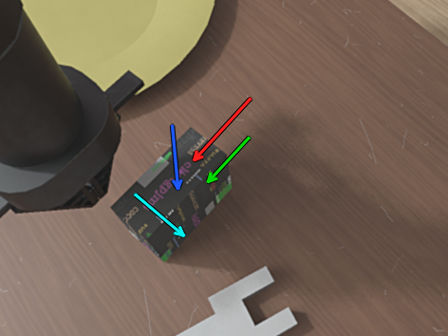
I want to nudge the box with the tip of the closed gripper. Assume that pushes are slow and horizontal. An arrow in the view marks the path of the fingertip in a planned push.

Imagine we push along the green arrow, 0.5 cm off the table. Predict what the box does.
It slides along with almost no turn.
